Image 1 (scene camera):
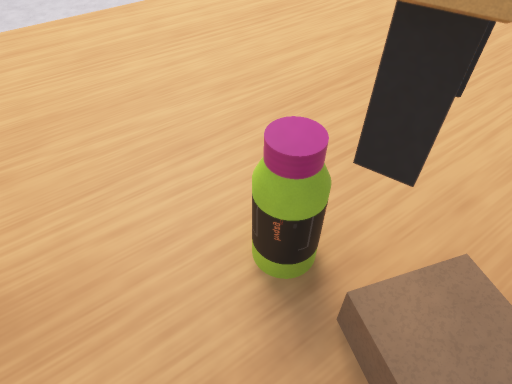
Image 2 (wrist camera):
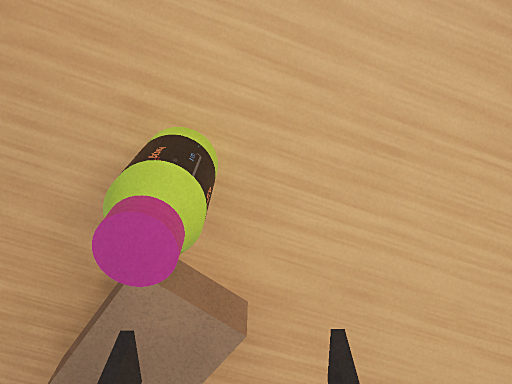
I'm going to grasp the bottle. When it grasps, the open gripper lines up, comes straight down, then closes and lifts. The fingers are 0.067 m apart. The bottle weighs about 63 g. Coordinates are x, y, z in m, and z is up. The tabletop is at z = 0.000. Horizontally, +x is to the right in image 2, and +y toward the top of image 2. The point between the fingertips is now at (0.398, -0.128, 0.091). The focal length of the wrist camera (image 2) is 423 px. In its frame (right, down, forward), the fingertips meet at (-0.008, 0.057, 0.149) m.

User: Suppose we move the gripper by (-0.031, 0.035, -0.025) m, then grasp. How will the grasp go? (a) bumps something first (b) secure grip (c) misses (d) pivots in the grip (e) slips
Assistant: b

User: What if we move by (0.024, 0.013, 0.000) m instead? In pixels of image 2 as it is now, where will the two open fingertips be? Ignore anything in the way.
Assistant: (205, 326) and (401, 324)
